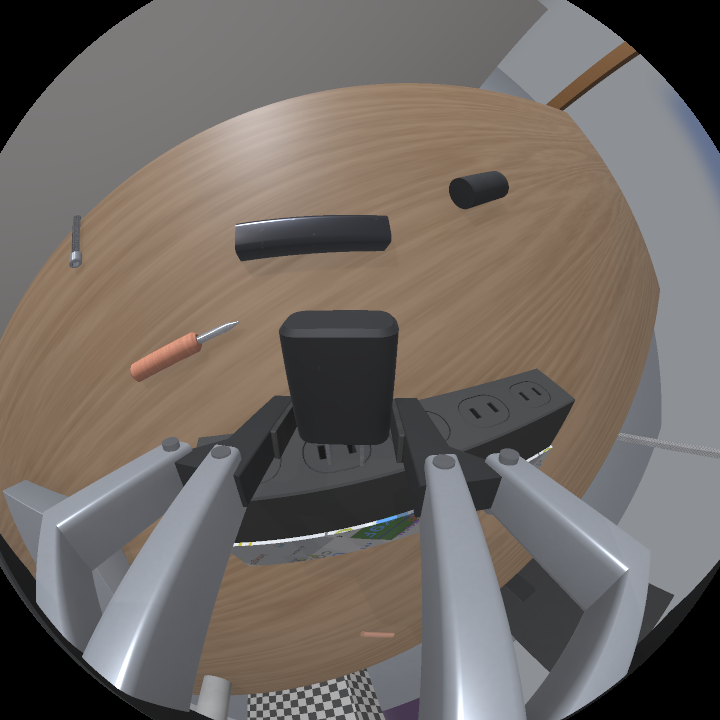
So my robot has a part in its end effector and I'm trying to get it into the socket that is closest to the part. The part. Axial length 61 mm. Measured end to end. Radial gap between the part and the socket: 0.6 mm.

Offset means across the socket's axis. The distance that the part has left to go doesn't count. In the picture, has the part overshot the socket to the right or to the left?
It has overshot to the right.

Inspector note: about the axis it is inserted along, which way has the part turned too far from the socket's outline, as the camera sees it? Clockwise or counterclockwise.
clockwise

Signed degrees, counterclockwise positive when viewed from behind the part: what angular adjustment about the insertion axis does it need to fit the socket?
+17

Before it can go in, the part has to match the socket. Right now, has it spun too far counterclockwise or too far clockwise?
clockwise

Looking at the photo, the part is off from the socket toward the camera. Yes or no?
Yes

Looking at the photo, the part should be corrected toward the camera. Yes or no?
No
